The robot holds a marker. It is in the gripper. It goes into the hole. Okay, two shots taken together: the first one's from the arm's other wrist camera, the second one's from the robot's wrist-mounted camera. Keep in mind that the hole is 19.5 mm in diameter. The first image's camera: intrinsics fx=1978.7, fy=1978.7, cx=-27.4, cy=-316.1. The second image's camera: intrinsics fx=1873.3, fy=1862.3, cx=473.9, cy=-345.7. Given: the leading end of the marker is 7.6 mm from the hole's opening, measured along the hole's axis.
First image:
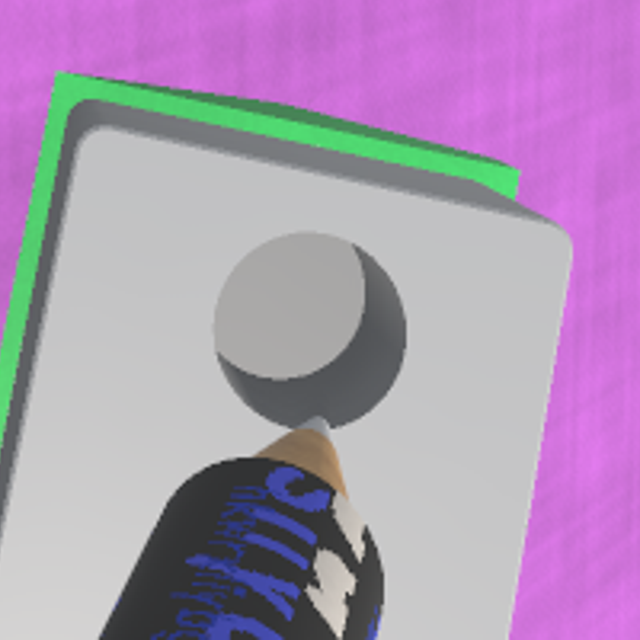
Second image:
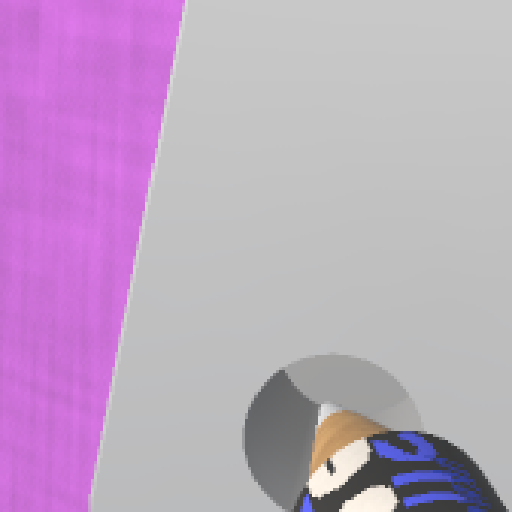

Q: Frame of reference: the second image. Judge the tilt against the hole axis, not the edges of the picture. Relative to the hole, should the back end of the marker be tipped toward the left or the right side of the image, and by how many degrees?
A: Toward the left side, 14 degrees

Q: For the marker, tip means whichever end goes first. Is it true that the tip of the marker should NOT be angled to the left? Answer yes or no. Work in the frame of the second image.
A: yes

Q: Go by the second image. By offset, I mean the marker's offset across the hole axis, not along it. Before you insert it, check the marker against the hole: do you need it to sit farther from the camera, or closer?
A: Farther

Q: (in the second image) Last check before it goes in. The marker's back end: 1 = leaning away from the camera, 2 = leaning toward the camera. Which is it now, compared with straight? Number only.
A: 2
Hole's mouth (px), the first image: (309, 331)
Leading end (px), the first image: (318, 426)
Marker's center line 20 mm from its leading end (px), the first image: (287, 512)
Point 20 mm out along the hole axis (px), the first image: (342, 374)
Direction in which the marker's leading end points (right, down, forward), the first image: [0.30, -0.02, 0.95]
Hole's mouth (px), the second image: (334, 440)
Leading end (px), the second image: (329, 410)
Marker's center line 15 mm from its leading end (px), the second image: (356, 466)
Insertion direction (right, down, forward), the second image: [0.03, -0.11, 0.99]
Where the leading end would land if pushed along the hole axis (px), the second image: (337, 374)
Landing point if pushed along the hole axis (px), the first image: (307, 407)
